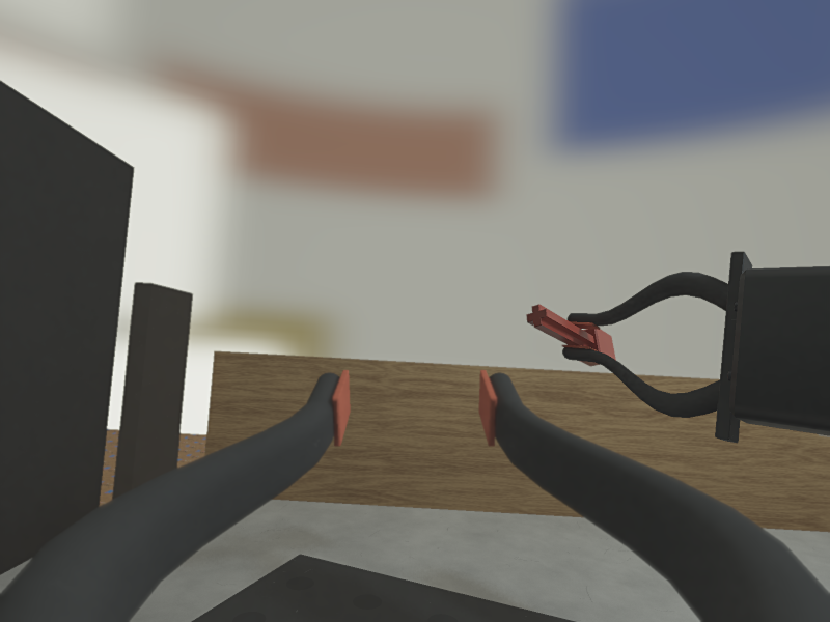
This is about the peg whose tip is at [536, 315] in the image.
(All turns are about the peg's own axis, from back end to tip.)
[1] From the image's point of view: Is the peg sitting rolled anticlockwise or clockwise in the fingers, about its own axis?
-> anticlockwise
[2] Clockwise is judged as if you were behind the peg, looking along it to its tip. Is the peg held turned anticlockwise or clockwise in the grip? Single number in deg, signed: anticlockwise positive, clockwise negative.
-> -18
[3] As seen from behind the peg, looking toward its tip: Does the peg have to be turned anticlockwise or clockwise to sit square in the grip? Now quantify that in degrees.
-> 18 degrees anticlockwise
